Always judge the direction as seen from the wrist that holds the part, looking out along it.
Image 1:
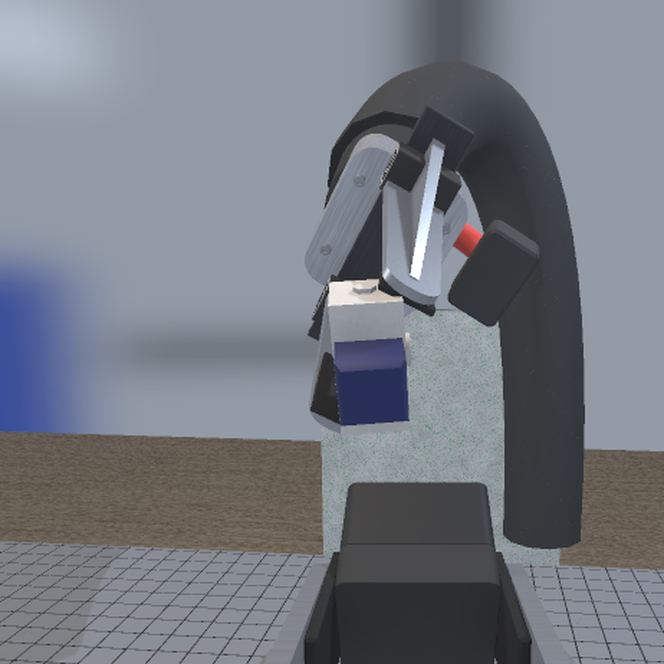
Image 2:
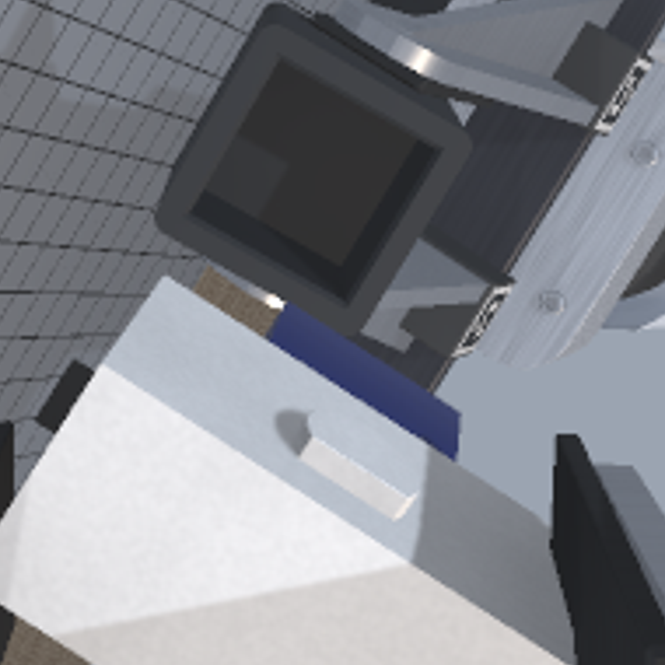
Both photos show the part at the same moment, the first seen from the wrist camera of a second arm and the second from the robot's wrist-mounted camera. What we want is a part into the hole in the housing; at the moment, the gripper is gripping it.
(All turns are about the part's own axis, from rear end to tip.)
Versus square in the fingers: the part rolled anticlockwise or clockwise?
Clockwise
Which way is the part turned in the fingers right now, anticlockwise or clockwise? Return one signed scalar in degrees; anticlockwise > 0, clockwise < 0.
-31.0
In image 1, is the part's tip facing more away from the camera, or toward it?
Toward
